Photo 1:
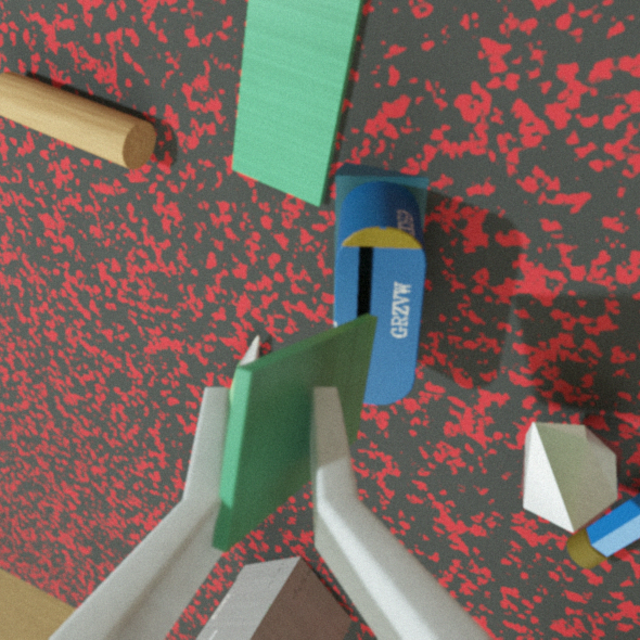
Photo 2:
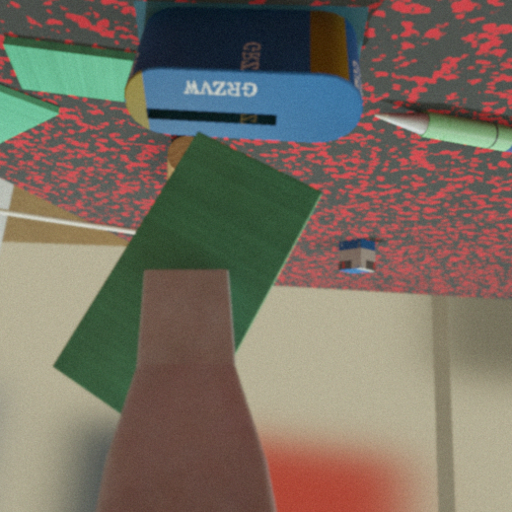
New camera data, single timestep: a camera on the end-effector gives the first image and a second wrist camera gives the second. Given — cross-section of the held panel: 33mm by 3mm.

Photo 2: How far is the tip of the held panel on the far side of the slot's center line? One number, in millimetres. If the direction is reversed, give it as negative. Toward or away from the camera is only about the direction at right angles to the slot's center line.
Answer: -1

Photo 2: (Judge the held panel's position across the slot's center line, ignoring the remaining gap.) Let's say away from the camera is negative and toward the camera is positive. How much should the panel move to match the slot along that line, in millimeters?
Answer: -1 mm

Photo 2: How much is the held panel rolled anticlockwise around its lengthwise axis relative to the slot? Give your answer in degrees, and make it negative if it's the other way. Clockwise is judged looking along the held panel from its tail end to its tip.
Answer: -3

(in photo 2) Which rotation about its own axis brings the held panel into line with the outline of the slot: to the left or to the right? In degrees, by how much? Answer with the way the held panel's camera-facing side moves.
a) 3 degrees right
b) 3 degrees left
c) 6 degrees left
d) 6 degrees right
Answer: b

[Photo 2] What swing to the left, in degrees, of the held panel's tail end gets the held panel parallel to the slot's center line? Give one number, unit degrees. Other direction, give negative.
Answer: -23

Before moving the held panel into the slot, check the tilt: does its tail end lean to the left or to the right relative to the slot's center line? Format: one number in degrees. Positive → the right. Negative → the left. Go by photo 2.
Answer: -23

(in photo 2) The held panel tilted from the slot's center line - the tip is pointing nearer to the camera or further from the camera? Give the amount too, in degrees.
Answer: 25 degrees nearer
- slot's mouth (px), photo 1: (364, 301)
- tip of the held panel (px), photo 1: (362, 377)
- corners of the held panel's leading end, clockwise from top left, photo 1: (367, 313), (378, 316), (357, 439), (346, 435)
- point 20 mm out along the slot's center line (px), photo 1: (363, 349)
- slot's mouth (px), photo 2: (210, 116)
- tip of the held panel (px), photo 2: (258, 162)
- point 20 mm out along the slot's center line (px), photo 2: (201, 174)
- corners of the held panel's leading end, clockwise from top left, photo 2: (198, 130), (322, 191), (321, 195), (199, 135)
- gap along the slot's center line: 15 mm
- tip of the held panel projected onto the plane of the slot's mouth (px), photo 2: (261, 119)
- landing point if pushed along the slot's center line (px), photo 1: (363, 339)

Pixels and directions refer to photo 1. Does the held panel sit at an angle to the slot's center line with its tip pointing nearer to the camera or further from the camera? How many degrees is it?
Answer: 27 degrees further

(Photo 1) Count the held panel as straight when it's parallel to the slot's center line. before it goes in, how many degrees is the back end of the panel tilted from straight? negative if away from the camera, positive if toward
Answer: +27°
